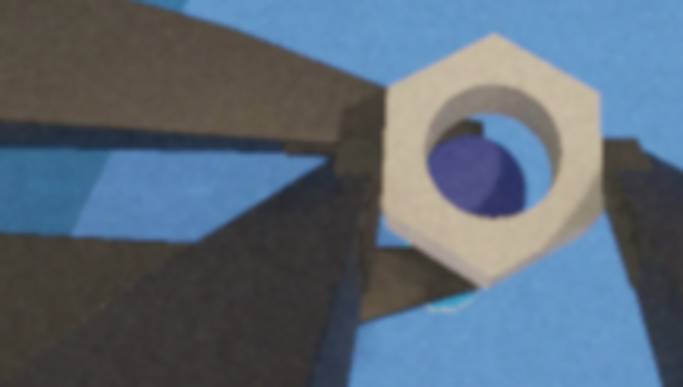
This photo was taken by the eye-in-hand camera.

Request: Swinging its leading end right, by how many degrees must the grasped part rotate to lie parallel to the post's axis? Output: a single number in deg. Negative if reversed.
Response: -2.4

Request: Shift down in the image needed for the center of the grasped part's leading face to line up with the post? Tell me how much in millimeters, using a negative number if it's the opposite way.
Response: 0
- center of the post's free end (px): (472,188)
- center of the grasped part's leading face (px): (488,174)
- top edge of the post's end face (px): (472,138)
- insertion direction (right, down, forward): [-0.06, 0.33, 0.94]
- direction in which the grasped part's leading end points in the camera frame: [-0.02, 0.33, 0.94]
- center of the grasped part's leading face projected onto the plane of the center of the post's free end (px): (482,187)
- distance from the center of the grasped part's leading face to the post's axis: 2 mm
